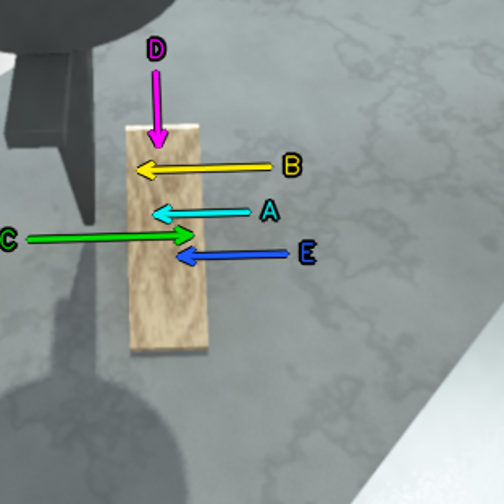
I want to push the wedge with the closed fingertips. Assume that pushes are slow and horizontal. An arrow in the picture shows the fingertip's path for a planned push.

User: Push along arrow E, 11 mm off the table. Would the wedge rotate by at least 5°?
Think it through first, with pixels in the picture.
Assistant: The push goes from (285, 253) to (180, 256).
In the picture, it goes mostly left.
The center of mass is at (164, 220).
The push's line passes below the center of mass.
Pushing left, below the center of mass, turns it clockwise.
Answer: Yes
